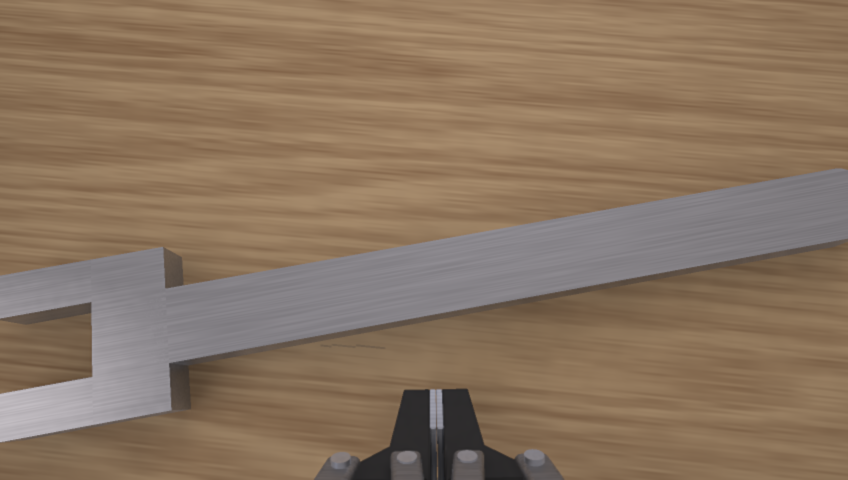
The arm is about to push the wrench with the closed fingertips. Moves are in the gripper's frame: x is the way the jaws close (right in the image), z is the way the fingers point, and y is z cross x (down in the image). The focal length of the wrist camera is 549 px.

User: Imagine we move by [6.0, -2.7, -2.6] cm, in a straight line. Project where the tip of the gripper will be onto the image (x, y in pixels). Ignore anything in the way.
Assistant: [676, 363]

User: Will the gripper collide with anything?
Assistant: No

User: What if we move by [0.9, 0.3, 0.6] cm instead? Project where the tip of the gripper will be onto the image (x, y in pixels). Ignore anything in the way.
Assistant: [464, 416]

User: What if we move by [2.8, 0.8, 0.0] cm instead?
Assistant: [529, 440]

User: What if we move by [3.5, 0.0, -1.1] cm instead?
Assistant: [561, 434]
